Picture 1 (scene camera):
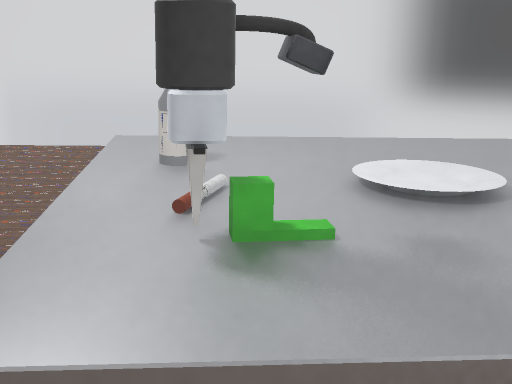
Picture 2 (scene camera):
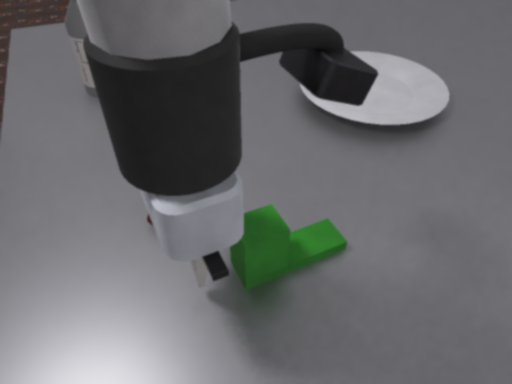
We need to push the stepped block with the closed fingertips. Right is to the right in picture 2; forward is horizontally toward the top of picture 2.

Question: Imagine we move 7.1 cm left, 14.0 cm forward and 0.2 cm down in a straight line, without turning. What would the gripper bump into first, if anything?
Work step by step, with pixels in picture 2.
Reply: Path of the gripper's tip: (201, 283) to (146, 171)
Height above the table: 1.4 cm to 1.2 cm
After 9.1 cm, a finger hits the marker at (162, 209).
Answer: The marker
